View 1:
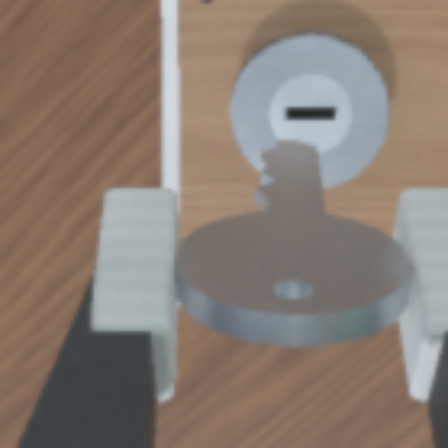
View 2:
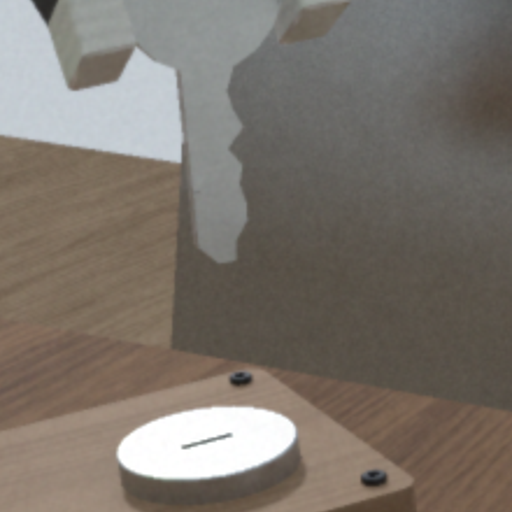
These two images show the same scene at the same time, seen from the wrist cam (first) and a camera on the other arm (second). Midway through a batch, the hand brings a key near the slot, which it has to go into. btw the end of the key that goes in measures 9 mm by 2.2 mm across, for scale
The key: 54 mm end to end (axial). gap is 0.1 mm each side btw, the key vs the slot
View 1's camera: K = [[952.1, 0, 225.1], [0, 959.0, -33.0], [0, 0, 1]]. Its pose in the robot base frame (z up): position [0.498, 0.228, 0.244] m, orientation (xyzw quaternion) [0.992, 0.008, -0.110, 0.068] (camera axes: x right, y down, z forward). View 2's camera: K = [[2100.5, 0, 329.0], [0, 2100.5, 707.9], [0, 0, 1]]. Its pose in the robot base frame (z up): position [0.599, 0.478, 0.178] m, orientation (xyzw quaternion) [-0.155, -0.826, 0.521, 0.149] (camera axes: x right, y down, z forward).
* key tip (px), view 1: (286, 146)
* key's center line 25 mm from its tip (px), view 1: (289, 211)
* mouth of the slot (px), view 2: (206, 441)
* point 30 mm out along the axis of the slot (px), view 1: (325, 171)
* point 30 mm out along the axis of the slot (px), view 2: (180, 259)

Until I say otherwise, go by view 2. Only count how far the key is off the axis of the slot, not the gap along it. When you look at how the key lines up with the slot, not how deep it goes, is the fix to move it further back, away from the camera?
Yes

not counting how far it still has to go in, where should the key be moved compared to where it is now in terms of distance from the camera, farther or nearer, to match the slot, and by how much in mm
farther, 1.5 mm
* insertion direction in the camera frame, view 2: [0.11, 0.87, 0.49]
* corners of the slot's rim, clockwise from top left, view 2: (177, 446), (230, 432), (236, 436), (182, 450)
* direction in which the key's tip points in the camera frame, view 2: [0.07, 0.88, 0.47]
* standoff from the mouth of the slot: 29.4 mm

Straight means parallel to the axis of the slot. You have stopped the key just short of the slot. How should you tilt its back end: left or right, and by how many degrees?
Left, 2.0°

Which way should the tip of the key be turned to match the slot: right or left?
Right
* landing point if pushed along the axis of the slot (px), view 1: (278, 94)
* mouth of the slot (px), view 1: (310, 114)
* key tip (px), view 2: (225, 260)
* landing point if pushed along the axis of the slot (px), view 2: (249, 439)

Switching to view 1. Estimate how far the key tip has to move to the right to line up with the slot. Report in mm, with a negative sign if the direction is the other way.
5.0
